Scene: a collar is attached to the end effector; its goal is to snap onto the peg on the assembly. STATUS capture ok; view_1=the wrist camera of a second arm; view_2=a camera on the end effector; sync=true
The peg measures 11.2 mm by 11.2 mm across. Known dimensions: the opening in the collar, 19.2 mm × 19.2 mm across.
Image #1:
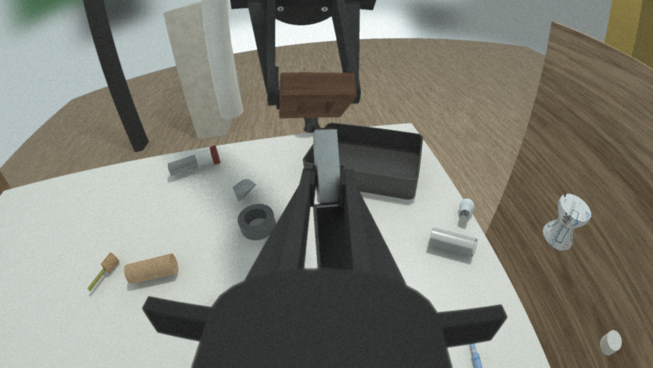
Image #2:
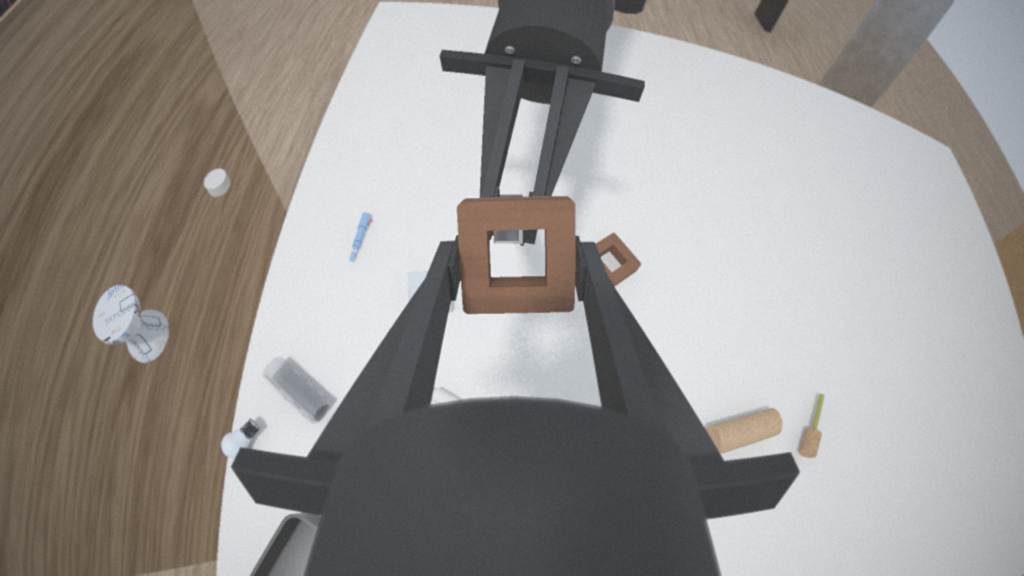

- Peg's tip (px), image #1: (324, 129)
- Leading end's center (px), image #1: (314, 107)
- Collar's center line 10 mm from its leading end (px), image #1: (313, 91)
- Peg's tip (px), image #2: (507, 229)
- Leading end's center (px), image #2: (517, 250)
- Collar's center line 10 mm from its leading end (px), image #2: (517, 257)
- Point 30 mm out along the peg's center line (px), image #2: (506, 241)
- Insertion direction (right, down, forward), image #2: [0.00, -0.24, 0.97]
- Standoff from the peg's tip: 13.2 mm
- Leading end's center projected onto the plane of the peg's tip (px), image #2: (517, 244)
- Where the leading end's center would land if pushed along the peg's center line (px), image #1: (316, 131)

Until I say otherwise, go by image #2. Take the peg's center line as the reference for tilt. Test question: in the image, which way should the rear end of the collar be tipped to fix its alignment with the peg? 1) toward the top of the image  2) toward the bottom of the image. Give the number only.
1

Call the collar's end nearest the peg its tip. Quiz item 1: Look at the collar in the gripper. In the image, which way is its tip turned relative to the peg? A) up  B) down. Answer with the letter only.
A

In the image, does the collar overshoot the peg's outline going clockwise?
No.

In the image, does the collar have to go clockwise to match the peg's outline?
Yes.

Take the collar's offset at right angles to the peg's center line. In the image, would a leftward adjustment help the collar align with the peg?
Yes

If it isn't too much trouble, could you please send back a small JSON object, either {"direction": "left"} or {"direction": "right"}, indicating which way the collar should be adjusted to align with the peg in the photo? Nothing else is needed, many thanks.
{"direction": "left"}

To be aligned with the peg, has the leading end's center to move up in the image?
Yes

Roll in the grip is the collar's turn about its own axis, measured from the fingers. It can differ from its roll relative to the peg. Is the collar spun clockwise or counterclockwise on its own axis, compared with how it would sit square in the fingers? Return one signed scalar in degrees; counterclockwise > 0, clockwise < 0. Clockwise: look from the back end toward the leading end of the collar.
2
